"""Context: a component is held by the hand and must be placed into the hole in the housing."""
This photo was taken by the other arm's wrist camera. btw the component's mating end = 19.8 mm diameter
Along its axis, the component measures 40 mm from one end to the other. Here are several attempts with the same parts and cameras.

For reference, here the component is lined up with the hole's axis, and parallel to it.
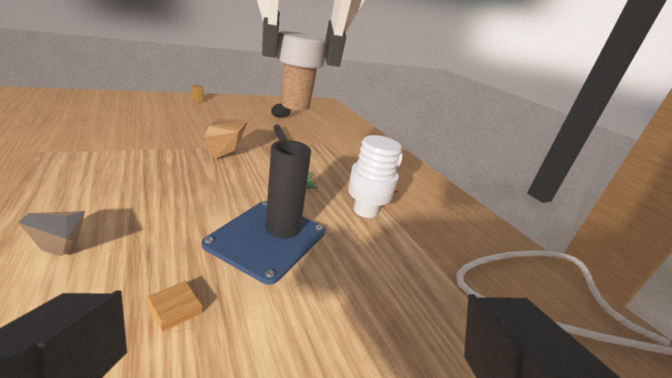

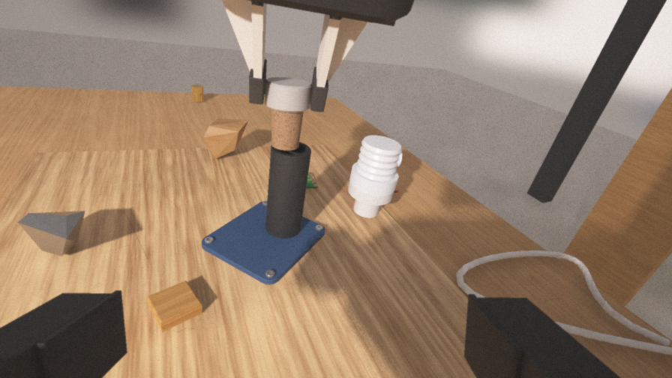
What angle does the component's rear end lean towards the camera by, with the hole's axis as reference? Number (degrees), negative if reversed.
-2.3
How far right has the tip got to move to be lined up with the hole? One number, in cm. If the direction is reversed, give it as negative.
+0.4
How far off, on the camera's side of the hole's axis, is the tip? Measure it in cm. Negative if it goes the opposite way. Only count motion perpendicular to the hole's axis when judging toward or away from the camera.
+0.3

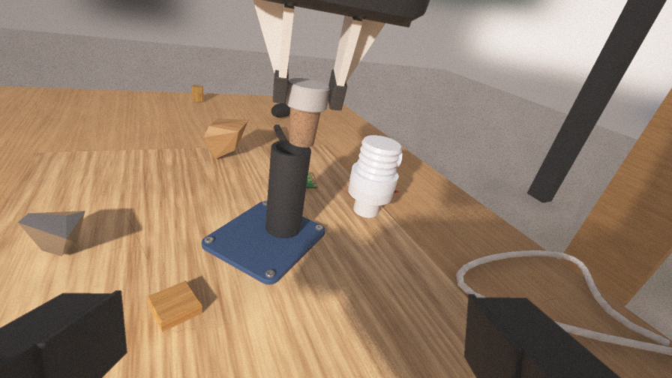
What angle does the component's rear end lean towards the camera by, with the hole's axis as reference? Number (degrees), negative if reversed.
-0.2
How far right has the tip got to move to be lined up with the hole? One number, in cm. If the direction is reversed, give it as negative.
-0.6
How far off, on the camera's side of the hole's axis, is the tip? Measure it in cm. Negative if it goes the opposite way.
-1.1

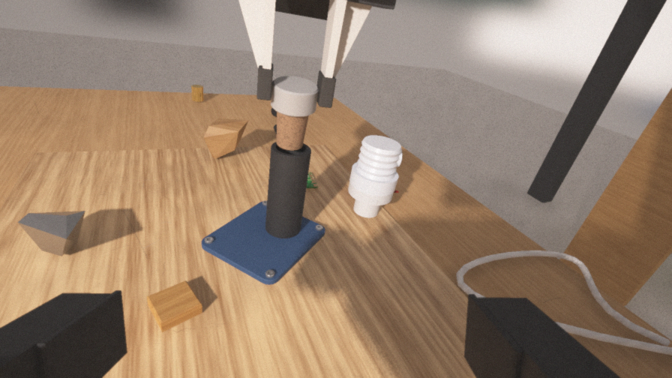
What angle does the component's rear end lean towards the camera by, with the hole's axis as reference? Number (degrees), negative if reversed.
+7.4
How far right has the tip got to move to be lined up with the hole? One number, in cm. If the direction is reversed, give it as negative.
+0.1
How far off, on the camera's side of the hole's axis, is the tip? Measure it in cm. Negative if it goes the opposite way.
-0.1

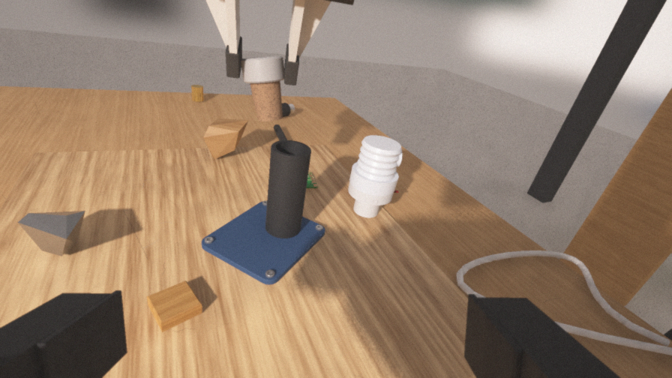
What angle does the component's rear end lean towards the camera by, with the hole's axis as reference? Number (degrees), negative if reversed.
-8.0
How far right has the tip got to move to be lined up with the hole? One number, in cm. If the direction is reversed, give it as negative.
+1.6
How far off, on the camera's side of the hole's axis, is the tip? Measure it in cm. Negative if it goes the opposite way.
-2.5

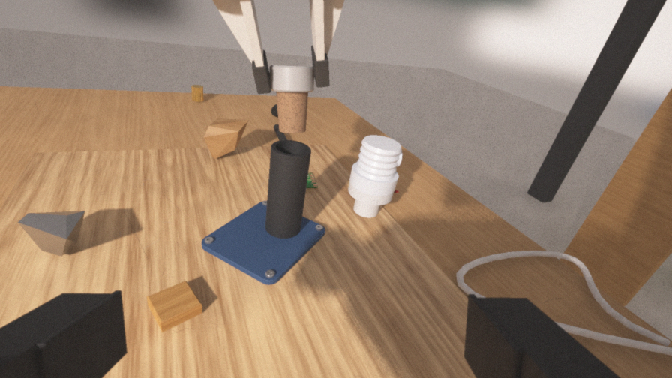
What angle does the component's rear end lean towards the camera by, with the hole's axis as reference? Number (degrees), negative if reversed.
-10.5
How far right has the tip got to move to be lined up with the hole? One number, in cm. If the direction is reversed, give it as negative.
0.0
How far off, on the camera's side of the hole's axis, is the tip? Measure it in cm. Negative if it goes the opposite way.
-0.5

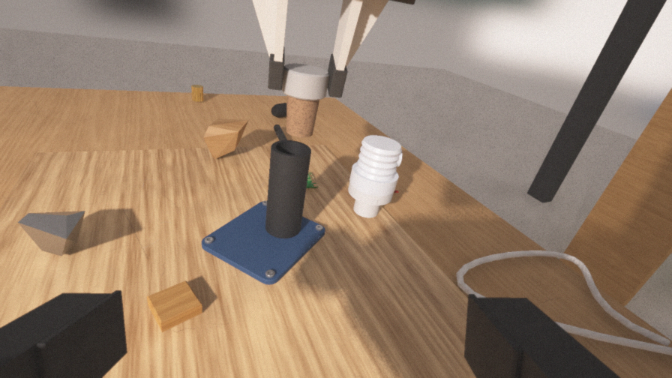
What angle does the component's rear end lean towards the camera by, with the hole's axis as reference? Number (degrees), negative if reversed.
+0.9
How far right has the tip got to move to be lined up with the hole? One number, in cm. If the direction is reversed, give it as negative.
-0.4
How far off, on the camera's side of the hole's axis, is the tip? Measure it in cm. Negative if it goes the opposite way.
-0.2

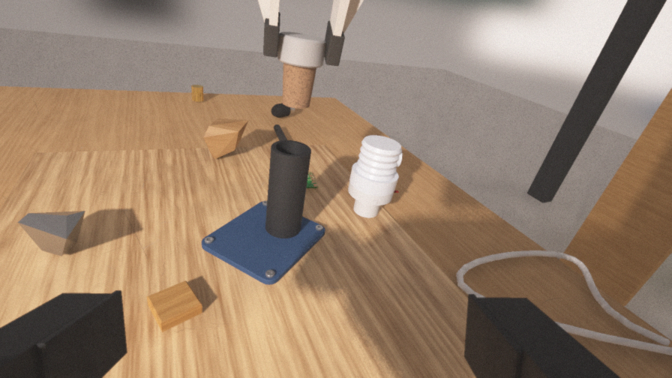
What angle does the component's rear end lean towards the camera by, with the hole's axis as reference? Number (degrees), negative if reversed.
0.0
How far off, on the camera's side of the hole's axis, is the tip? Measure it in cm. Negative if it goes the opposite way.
-0.7
